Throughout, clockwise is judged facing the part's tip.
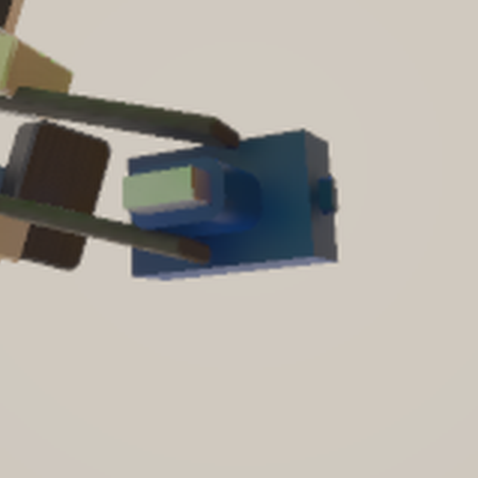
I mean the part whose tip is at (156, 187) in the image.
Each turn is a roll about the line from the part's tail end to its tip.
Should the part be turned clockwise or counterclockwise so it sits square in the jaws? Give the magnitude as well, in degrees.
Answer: Clockwise, 18°
